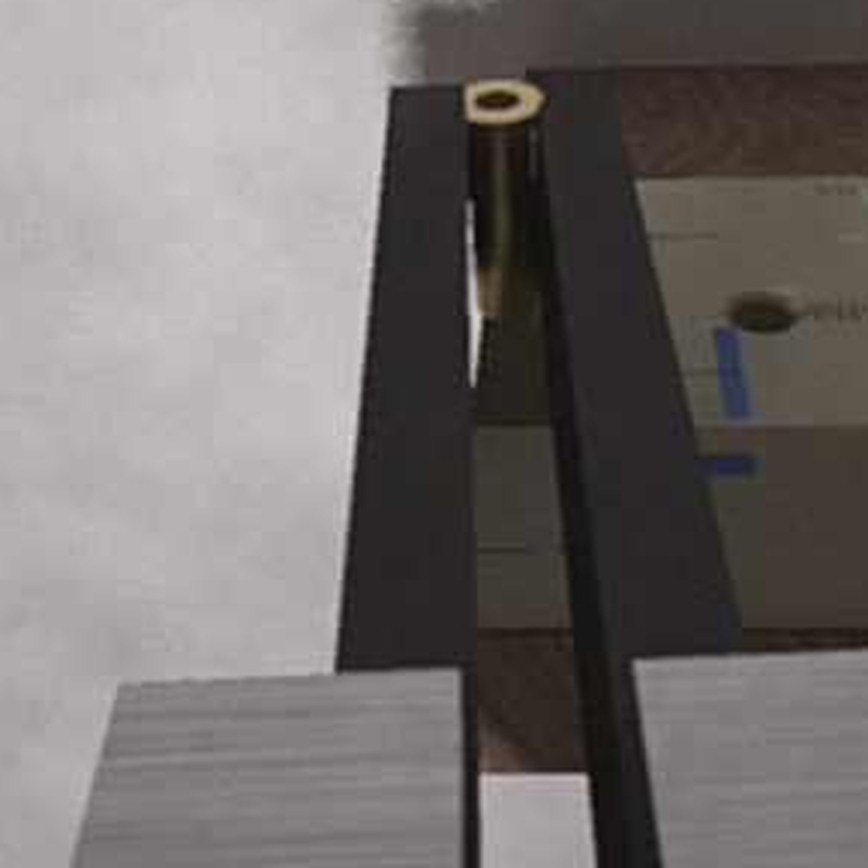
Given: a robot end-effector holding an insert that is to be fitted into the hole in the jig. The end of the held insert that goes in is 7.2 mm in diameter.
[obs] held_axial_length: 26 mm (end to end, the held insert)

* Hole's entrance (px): [762, 312]
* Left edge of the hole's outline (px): [728, 311]
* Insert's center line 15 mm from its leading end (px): [501, 188]
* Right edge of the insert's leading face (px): [538, 302]
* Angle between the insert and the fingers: 89 degrees
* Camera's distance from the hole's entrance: 16.7 cm
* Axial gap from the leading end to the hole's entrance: 1.5 mm
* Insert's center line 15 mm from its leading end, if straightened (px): [501, 184]
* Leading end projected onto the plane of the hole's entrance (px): [507, 313]
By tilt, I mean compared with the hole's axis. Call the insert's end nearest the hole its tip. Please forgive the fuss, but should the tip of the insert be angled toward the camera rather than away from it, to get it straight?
Yes
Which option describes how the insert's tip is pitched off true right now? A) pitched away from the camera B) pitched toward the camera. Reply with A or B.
A
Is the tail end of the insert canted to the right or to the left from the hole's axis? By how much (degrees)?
0 degrees
